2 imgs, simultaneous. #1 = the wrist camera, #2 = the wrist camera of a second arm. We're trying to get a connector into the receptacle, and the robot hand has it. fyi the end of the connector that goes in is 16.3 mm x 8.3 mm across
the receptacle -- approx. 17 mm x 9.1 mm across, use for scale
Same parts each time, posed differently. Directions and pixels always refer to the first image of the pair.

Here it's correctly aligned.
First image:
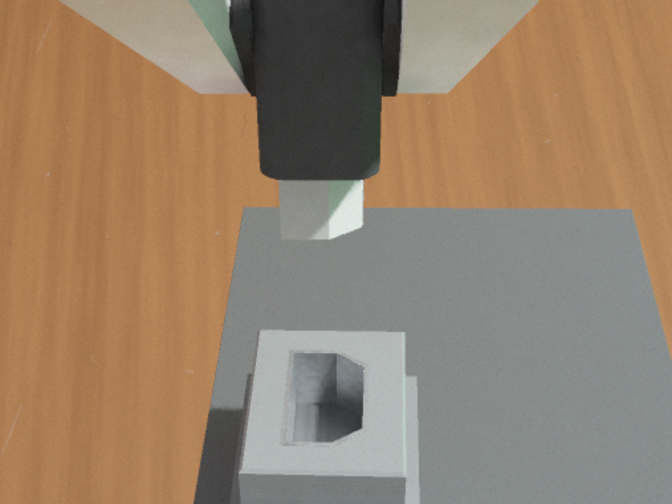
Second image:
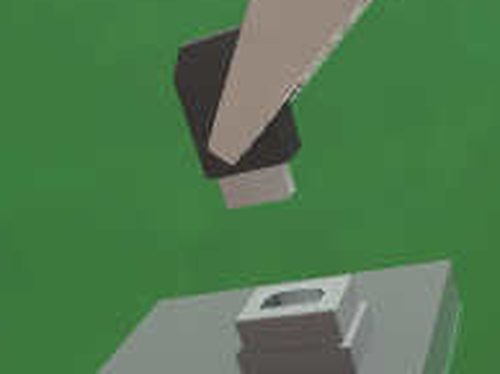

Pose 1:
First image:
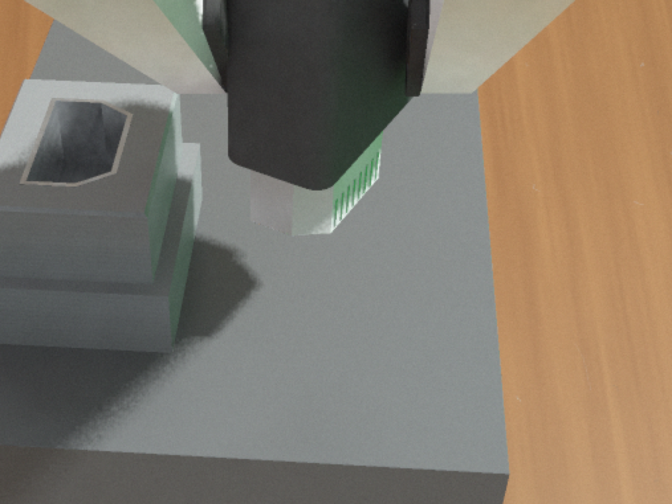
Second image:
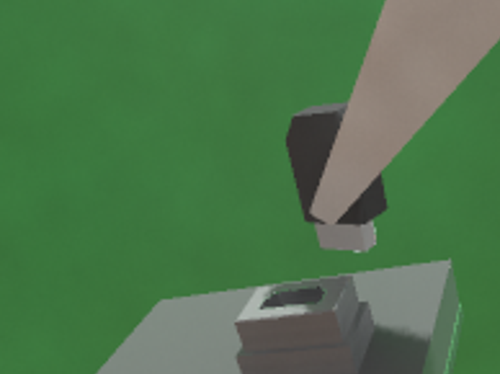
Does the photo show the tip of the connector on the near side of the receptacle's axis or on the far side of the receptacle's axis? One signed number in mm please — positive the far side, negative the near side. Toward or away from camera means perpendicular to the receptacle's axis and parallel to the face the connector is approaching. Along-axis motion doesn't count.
-13.6
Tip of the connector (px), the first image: (320, 195)

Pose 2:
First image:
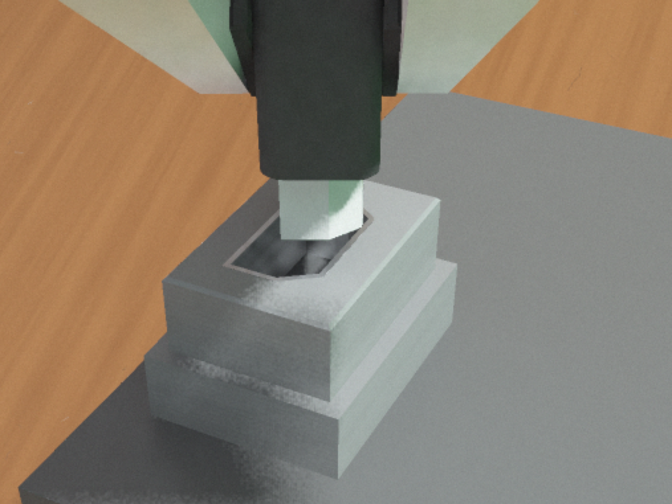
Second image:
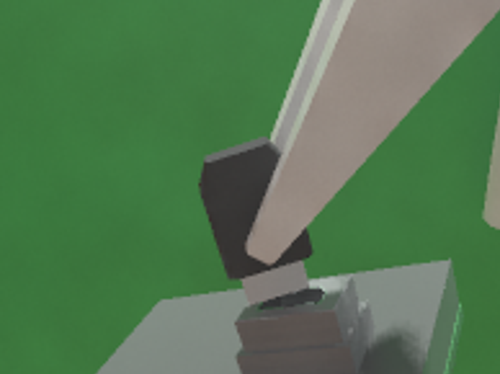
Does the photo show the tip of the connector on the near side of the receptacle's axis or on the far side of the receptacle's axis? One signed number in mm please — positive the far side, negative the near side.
3.3
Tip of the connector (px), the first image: (324, 199)
